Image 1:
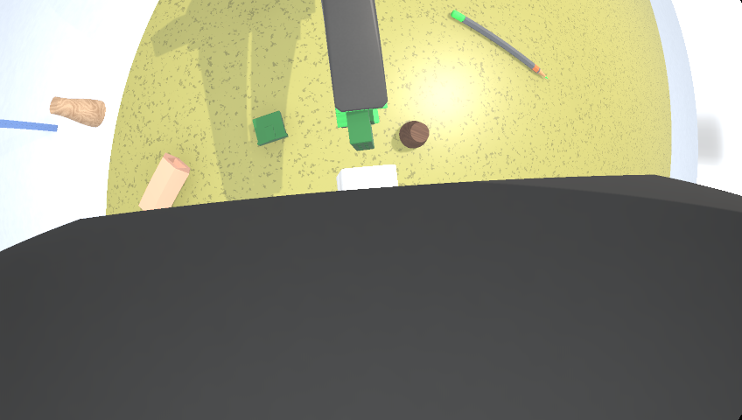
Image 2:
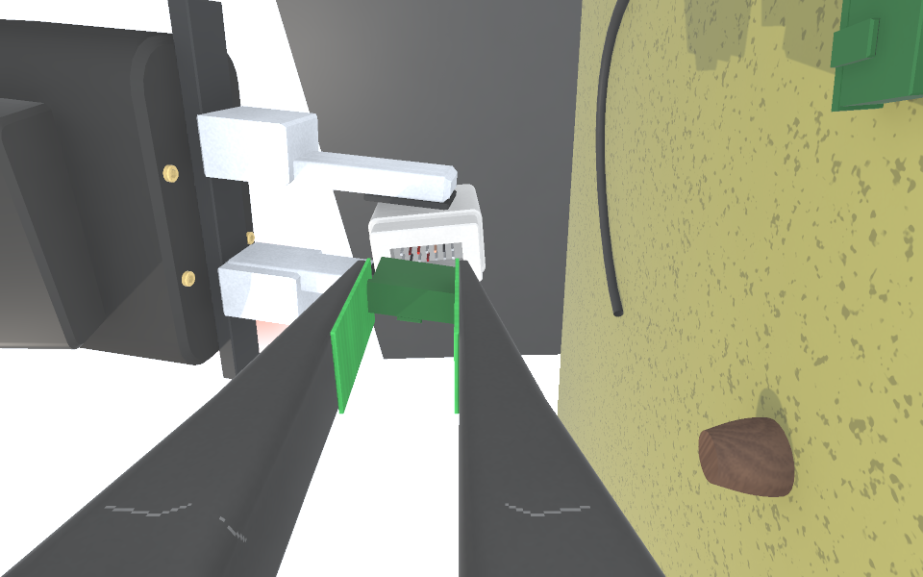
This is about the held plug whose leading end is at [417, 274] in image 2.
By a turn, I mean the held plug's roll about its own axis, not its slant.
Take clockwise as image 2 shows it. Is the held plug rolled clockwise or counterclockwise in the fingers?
clockwise

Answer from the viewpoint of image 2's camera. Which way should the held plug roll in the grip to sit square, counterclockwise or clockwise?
counterclockwise

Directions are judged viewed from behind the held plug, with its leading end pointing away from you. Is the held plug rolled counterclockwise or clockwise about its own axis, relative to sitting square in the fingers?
clockwise

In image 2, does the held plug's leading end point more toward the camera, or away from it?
away

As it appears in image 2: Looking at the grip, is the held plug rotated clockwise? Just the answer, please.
yes
